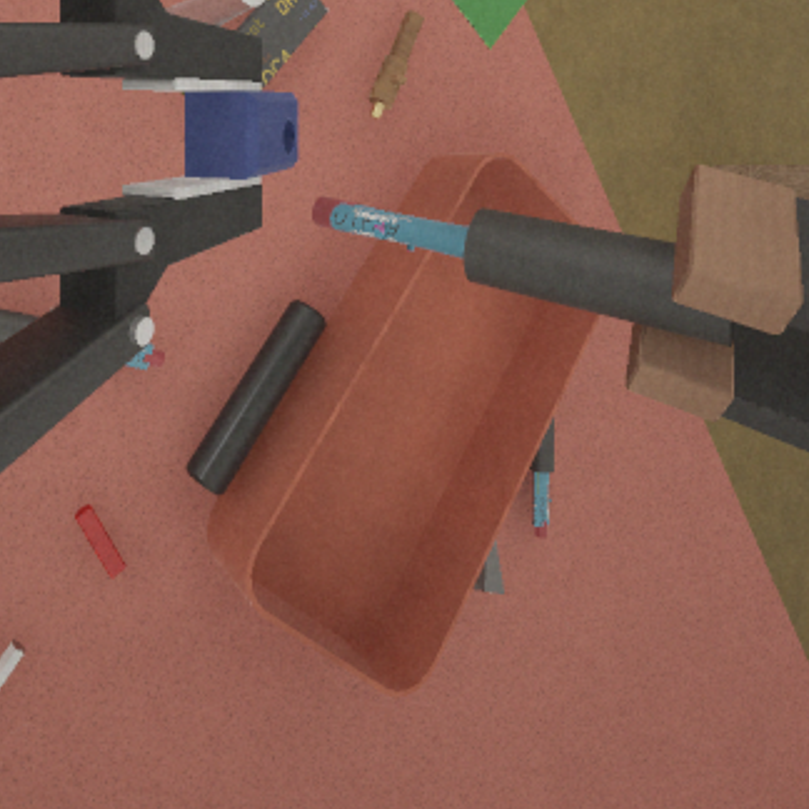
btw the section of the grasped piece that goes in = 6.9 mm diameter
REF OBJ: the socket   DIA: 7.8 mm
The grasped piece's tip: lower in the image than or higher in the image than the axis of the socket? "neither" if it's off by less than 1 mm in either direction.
Lower

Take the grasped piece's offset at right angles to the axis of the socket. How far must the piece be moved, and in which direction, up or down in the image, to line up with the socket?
16.7 mm up

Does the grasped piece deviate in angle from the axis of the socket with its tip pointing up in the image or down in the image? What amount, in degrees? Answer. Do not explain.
Up, 7°

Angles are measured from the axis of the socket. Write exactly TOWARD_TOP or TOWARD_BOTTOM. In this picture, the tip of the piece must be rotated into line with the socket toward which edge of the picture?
TOWARD_BOTTOM

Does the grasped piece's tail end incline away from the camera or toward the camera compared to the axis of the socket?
Toward

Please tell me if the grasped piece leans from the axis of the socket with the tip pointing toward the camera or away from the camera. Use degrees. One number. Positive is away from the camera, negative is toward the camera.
16

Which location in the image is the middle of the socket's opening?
[289, 136]

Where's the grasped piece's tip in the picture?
[320, 210]

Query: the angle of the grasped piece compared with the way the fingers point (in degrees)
18°

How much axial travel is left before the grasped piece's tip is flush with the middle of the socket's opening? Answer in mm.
7.2 mm

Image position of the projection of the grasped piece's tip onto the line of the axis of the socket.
[319, 137]

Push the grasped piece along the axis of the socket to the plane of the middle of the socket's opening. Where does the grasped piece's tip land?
[290, 209]

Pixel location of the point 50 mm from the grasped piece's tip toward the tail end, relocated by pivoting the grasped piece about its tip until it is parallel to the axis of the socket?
[555, 224]
